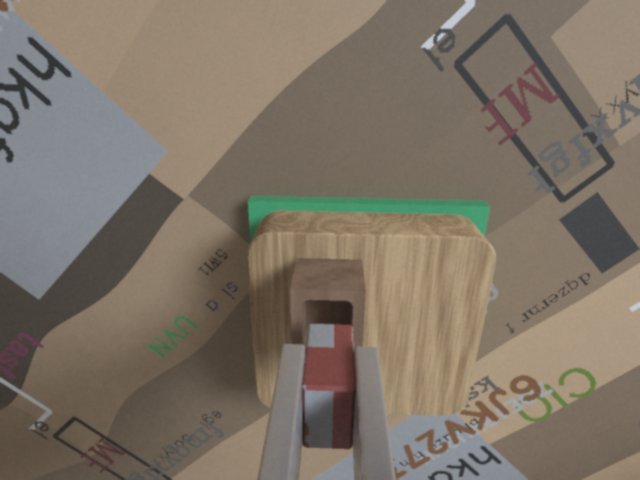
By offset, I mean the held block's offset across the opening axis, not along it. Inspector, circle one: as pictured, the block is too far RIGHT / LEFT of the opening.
Right
